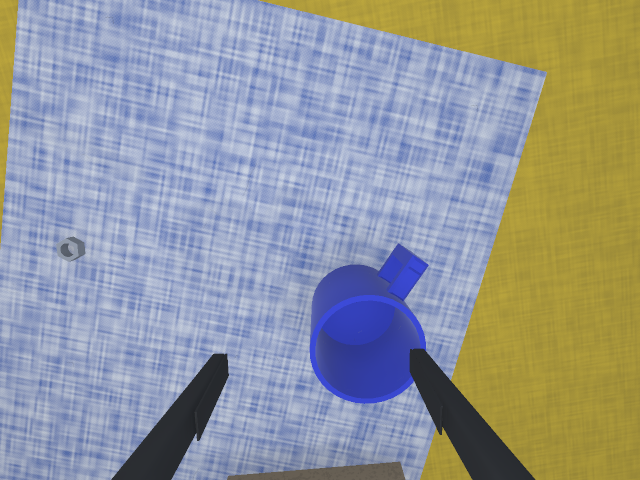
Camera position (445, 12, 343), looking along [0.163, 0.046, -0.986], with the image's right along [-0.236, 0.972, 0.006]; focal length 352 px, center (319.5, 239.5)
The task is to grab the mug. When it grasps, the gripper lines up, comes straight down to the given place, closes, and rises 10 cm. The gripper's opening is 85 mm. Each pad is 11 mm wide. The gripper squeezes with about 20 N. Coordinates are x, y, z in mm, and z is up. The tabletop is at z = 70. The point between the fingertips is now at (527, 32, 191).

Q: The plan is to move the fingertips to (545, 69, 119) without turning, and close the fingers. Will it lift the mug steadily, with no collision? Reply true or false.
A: true

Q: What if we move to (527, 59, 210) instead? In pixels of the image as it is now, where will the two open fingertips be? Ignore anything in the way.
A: (279, 402) and (483, 397)

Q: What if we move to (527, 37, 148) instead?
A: (254, 328) and (399, 325)

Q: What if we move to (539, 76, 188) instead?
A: (312, 403) and (487, 399)

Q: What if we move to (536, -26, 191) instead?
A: (102, 353) and (285, 349)
